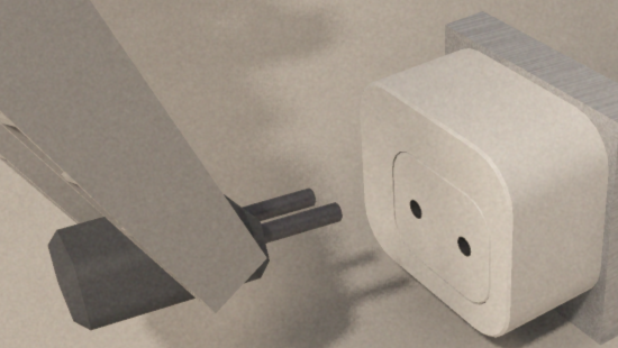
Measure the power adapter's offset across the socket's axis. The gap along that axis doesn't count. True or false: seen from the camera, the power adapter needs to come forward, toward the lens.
False
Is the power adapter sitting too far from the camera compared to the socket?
No
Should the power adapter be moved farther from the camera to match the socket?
Yes
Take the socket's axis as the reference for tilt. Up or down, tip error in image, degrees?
Down 6.5°
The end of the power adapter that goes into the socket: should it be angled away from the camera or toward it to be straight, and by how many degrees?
Away from the camera, 9.2°
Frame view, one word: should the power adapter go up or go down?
down
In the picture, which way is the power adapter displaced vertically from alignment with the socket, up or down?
Up
